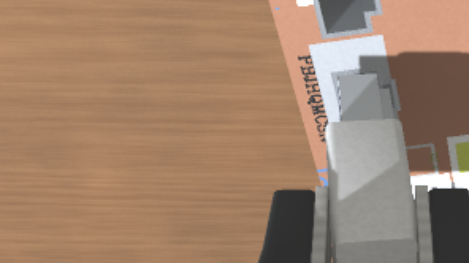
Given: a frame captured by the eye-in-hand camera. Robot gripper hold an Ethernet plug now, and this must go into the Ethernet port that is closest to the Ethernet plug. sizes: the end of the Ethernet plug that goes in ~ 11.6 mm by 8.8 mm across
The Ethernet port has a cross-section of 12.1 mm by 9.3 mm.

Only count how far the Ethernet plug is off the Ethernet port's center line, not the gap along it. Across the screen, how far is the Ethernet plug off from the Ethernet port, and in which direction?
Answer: 0.8 mm to the left

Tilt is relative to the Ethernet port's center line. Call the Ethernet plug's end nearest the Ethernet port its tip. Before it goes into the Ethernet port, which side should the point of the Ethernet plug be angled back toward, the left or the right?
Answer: It should be angled back toward the right.

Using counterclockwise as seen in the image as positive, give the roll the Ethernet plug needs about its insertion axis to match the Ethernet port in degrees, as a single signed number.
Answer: 9

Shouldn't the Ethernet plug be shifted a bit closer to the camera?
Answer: No
